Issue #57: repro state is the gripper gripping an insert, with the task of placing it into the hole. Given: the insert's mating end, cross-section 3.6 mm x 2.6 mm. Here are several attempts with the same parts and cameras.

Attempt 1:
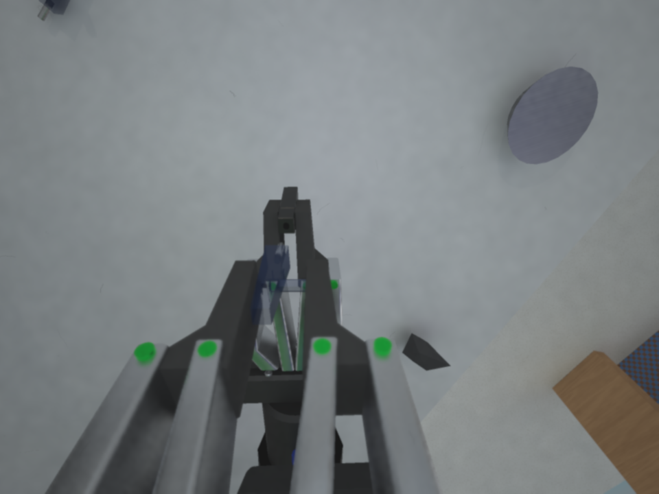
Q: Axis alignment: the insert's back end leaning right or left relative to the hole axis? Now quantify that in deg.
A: left, 4°

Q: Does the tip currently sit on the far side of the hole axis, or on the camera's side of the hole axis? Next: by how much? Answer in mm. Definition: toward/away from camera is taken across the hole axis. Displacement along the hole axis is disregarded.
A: camera's side, 1 mm

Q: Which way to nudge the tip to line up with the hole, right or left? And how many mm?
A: right, 1 mm

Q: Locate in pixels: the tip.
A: x=281, y=245

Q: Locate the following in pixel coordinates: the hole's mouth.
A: x=286, y=226

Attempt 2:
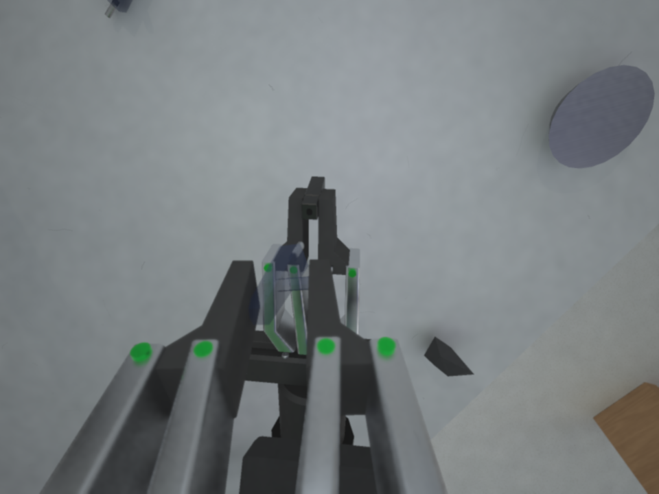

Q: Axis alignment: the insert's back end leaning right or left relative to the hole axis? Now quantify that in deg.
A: left, 9°

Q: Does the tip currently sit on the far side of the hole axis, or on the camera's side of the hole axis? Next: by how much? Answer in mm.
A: far side, 1 mm

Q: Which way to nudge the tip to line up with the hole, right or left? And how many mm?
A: left, 1 mm

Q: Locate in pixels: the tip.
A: x=301, y=244

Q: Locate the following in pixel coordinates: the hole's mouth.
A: x=309, y=212

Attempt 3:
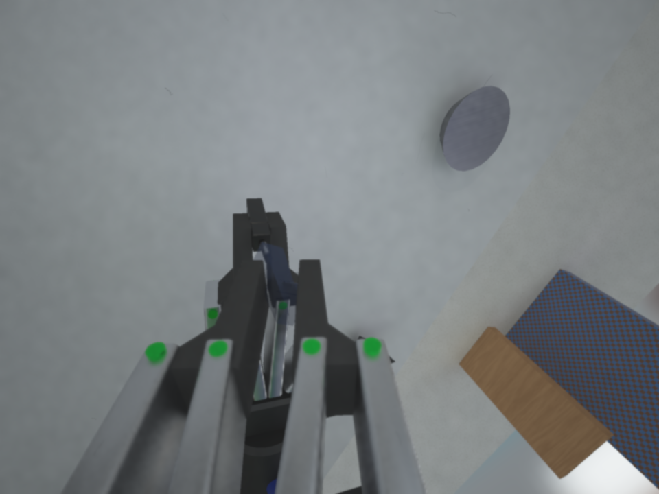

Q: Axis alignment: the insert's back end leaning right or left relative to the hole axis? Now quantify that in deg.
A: right, 5°

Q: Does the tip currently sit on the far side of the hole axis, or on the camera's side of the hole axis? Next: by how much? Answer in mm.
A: camera's side, 1 mm

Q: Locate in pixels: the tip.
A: x=262, y=244

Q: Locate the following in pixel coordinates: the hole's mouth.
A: x=262, y=243
